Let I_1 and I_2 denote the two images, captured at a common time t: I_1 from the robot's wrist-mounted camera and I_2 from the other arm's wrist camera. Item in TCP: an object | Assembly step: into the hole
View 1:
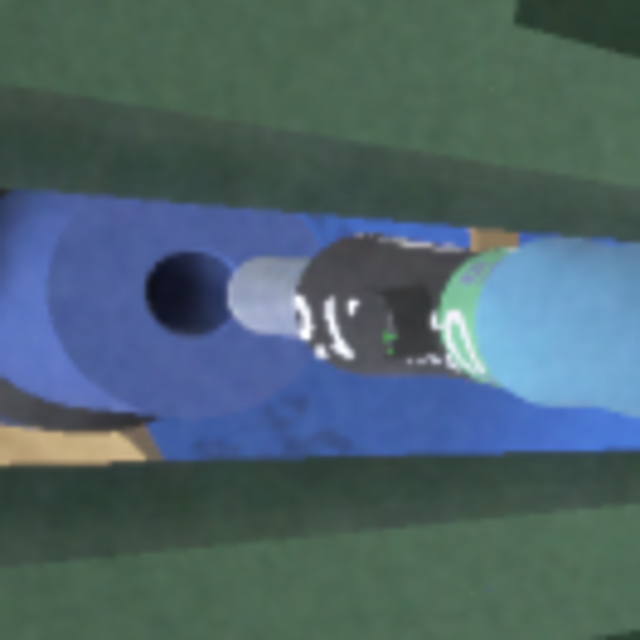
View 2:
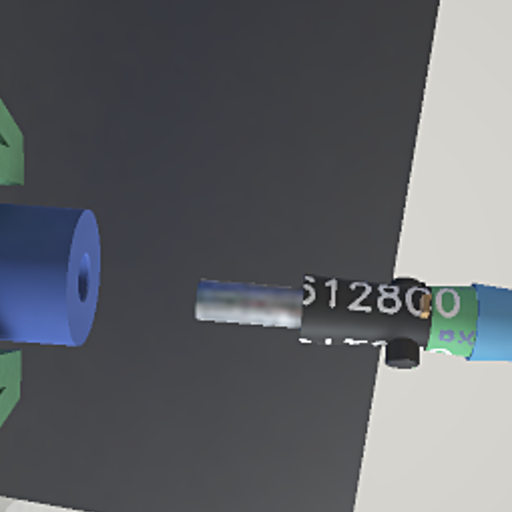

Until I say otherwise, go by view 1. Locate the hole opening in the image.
[195, 293]
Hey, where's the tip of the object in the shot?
[269, 294]
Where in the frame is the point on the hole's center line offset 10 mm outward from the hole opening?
[287, 297]
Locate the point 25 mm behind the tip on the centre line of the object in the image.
[545, 320]
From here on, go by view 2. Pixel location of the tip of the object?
[198, 299]
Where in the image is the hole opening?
[84, 277]
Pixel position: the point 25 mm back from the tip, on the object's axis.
[455, 320]
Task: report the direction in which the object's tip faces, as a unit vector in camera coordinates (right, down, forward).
[-1.00, -0.08, 0.01]
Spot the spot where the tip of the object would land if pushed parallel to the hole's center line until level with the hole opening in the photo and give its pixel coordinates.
[81, 290]
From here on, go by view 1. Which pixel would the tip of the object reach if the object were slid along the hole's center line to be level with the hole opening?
[164, 290]
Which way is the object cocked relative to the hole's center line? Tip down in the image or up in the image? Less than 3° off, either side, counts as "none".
none
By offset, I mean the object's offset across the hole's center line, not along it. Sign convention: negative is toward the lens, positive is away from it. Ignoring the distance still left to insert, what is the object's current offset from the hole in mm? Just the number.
-1.5
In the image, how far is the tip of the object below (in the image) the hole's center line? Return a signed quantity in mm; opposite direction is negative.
-0.1
